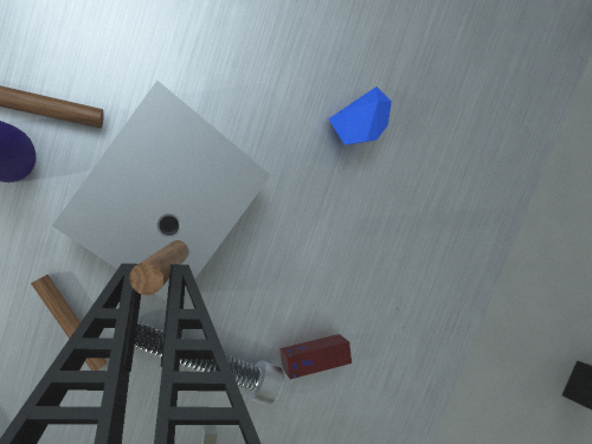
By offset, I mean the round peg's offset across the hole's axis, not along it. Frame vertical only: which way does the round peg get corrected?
Toward the top
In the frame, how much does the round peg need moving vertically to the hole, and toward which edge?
9.8 mm, toward the top edge
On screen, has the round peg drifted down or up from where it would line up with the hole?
Down
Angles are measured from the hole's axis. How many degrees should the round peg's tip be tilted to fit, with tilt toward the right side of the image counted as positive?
-11°
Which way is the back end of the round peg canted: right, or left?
It's canted left.
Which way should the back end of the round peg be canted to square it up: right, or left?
It should be canted right.
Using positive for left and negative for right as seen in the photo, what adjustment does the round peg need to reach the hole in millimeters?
+2.9 mm
